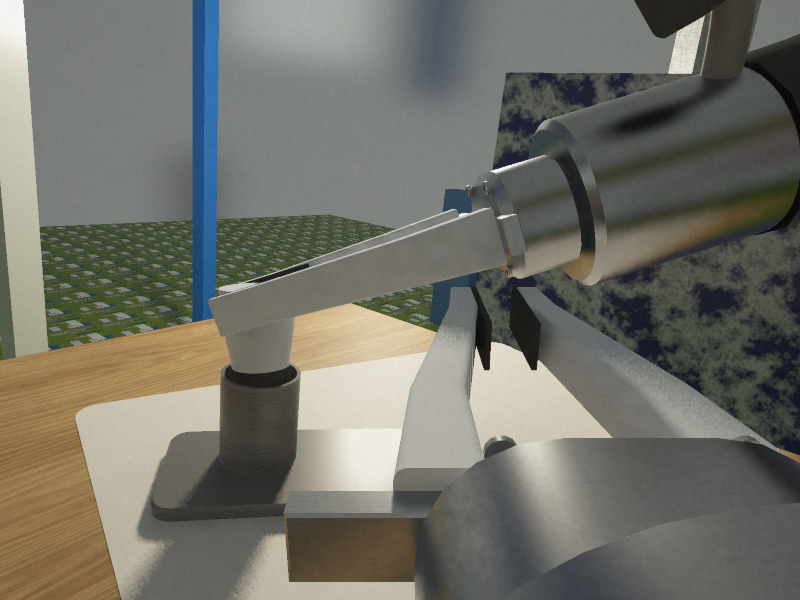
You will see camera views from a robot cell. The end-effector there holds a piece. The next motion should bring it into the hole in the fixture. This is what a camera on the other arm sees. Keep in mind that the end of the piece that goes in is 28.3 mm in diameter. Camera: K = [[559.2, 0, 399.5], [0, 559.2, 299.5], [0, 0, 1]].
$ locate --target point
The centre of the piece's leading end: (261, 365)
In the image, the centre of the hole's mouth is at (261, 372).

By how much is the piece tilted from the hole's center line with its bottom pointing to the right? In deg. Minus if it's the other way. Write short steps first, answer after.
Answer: Bottom at (261, 365)
10 mm back along its center line: (259, 341)
If it were straight, that would be at (261, 342)
The difference has a component of 2.0 px to the left
At about 2.52 px/mm, that's 2.0 / 2.52 = 0.8 mm
Its tail end leans asin(0.8 / 10) = 5° that way, so its bottom points to the right
Final answer: 5
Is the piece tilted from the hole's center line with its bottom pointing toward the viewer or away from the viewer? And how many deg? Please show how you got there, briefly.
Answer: Bottom at (261, 365)
10 mm back along its center line: (259, 341)
If it were straight, that would be at (261, 342)
The difference has a component of 1.2 px away from the viewer
At about 0.86 px/mm, that's 1.2 / 0.86 = 1.4 mm
Its tail end leans asin(1.4 / 10) = 8° that way, so its bottom points toward the viewer
Final answer: toward, 8°
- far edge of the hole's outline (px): (261, 358)
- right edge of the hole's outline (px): (297, 372)
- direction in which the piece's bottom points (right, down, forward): [0.01, 0.99, 0.15]
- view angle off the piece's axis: 75°
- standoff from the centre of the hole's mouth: 3.0 mm
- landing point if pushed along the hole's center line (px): (260, 372)
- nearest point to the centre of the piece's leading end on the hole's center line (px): (261, 365)
